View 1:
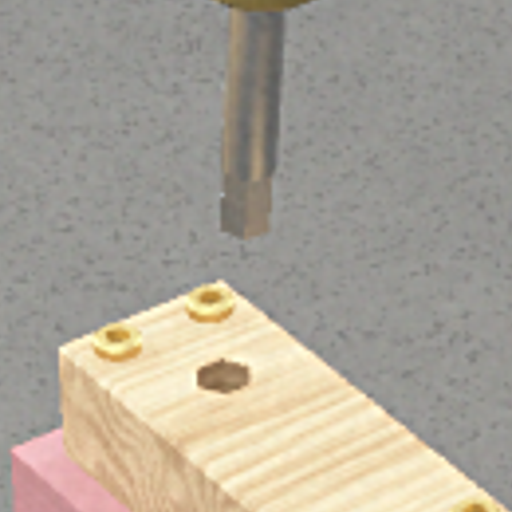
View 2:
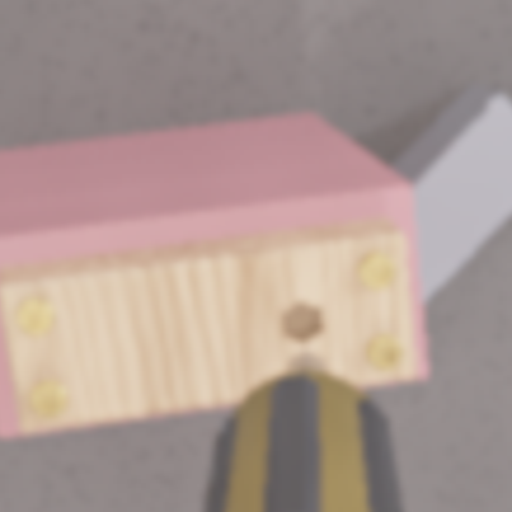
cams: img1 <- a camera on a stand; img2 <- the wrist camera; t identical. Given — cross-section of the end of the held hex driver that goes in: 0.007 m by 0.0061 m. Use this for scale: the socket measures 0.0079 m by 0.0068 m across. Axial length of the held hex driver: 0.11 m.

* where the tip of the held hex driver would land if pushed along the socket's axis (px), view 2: (285, 336)
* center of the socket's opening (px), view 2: (302, 322)
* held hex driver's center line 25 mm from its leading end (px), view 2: (306, 413)
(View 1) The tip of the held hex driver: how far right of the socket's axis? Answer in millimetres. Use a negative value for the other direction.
3.3
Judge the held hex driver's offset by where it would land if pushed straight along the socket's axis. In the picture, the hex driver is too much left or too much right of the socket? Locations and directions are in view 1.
Too much right
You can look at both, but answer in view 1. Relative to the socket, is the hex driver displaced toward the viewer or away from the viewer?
Toward the viewer
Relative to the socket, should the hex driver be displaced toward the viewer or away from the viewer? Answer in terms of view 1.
Away from the viewer
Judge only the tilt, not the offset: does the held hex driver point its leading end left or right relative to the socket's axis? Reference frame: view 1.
left
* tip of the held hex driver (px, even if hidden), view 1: (244, 224)
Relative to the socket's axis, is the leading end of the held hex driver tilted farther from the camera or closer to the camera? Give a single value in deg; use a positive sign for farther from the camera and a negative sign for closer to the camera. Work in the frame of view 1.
7.5
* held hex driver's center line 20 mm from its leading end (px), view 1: (251, 99)
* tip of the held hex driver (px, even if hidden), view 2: (306, 370)
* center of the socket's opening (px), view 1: (223, 376)
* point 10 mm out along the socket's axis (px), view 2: (311, 336)
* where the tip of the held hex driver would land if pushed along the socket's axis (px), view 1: (250, 382)
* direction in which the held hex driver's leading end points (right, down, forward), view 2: [-0.01, -0.32, 0.95]
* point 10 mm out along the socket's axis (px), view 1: (221, 311)
